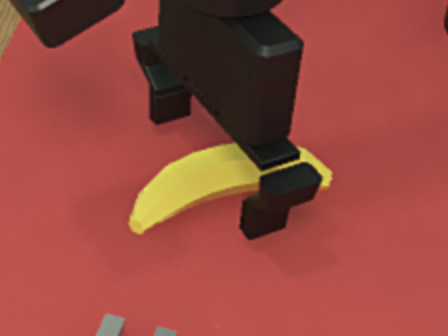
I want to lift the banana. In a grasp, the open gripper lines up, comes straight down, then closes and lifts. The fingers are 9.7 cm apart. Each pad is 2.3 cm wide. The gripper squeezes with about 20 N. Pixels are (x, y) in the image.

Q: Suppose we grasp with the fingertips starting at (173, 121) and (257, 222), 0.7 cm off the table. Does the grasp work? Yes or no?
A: Yes
